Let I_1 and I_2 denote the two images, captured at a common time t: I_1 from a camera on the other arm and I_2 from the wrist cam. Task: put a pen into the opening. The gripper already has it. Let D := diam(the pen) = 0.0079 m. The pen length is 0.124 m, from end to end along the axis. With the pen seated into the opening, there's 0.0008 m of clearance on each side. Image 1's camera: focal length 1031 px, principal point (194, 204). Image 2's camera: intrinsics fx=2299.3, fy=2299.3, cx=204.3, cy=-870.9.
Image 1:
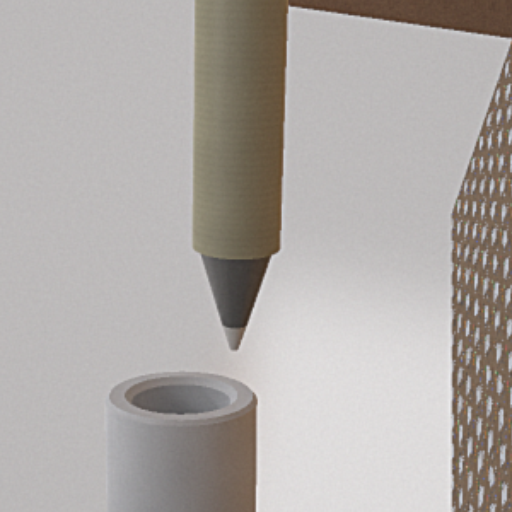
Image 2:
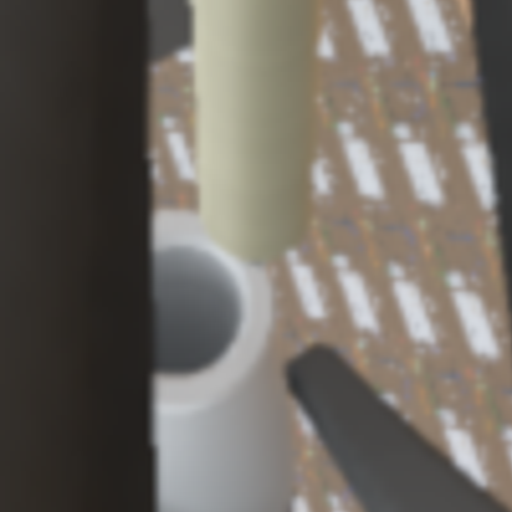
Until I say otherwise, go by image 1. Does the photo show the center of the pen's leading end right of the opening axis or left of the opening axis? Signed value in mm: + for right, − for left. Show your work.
Leading end at (234, 349), opening at (181, 394)
Gap along the axis ≈ 5.5 mm
Pushed straight in, it lands at (233, 406)
Its miss has a component of 52.5 px right
Scale that way ≈ 10.66 px/mm
Offset = 52.5 / 10.66 = 4.9 mm
Answer: 4.9
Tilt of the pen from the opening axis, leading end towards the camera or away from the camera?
away
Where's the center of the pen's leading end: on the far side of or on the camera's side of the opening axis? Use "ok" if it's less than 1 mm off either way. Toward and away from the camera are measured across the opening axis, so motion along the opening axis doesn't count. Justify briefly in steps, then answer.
Image 1: leading end at (234, 349), opening at (181, 394)
Image 2: leading end at (256, 265), opening at (177, 305)
Let g be the gap along the axis, d the offset away from image 1's camera, and s the offset to the right in image 1
s ≈ 4.9 mm
In image 1 it looks 4.0 mm out along the axis: 0.94 g + 0.33 d - 0.01 s = 4.0
In image 2 it looks 1.5 mm out along the axis: 0.44 g + 0.81 d + 0.37 s = 1.5
Solving: g = 5.5 mm, d = -3.4 mm
Answer: camera's side
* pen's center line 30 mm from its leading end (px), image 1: (241, 15)
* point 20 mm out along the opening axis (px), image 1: (180, 186)
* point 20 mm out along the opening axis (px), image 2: (156, 159)
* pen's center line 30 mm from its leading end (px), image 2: (257, 55)
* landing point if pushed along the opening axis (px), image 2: (260, 303)
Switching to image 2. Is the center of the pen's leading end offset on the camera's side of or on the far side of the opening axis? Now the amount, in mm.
camera's side, 0.8 mm
